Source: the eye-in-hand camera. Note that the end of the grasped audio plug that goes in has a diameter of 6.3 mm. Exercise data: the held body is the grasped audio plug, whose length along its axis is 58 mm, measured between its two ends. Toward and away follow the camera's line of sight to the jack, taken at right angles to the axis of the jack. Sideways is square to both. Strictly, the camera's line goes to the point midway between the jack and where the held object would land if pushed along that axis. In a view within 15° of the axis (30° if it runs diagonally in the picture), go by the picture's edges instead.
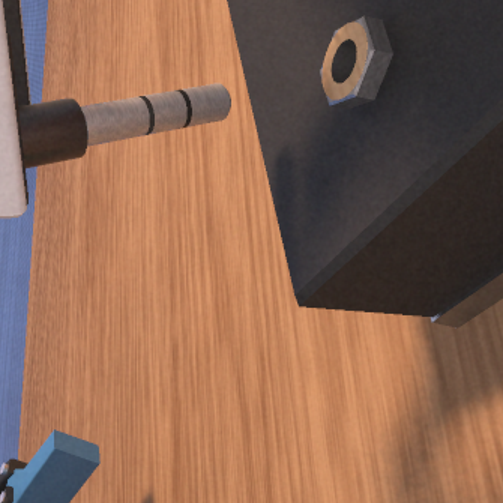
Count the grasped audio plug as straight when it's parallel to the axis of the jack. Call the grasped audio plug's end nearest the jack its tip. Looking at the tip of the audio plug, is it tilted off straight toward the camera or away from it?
Away

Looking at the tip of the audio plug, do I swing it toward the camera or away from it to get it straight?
Toward

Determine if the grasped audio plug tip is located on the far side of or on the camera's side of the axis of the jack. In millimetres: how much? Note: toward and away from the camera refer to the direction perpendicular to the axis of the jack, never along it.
20.0 mm to the far side

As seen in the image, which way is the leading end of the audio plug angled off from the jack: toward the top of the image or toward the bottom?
top

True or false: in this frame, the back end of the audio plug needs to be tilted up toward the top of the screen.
True

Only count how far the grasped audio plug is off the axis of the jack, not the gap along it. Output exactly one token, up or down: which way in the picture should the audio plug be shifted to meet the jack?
up

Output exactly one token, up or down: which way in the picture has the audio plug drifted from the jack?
down
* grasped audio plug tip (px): [223, 101]
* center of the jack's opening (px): [343, 61]
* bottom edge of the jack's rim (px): [338, 83]
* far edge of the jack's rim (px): [332, 60]
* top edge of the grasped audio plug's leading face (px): [223, 88]
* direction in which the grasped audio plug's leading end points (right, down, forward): [0.86, -0.29, 0.41]
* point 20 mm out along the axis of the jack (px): [231, 37]

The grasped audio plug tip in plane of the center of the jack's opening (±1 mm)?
no
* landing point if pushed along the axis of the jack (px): [268, 109]
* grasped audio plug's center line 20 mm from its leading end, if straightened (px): [119, 82]
